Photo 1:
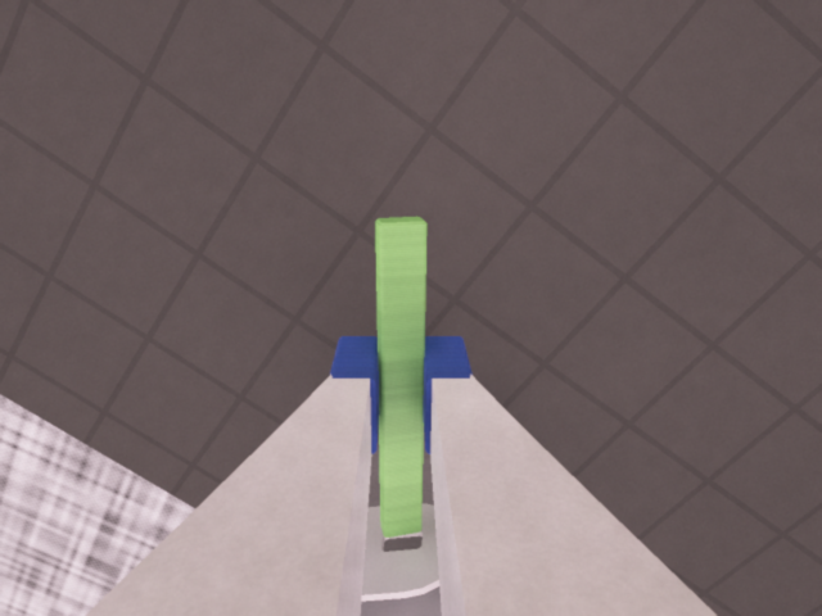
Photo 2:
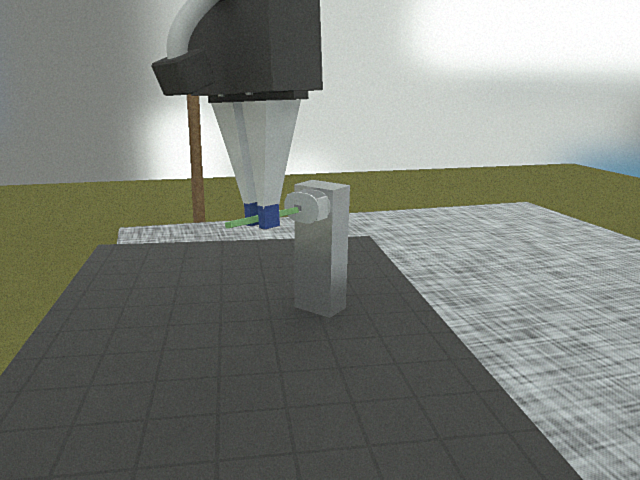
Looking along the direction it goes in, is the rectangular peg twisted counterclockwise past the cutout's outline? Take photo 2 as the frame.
Yes.
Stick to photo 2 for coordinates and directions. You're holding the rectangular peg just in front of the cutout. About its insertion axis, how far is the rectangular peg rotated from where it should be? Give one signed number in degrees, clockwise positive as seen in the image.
-17°
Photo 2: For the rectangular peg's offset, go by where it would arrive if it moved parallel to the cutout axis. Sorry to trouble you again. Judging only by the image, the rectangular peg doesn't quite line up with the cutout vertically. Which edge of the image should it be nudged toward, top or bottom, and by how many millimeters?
Top, 1 mm
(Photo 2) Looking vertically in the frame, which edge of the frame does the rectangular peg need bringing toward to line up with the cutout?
The top edge
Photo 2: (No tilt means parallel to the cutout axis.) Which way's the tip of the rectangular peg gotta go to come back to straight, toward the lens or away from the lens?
Away
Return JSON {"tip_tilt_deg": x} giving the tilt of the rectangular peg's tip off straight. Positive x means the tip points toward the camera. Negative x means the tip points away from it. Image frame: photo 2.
{"tip_tilt_deg": 10}
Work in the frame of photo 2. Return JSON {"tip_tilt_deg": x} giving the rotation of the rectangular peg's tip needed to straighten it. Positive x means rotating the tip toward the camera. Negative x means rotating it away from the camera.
{"tip_tilt_deg": -10}
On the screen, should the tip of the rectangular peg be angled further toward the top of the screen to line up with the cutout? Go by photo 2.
Yes
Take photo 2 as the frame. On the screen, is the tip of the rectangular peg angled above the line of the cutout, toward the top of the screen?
No
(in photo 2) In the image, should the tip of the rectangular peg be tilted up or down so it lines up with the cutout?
up
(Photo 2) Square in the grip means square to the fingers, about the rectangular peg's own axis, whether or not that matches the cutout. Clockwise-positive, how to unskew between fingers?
+13°
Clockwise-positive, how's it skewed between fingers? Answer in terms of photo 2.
-13°
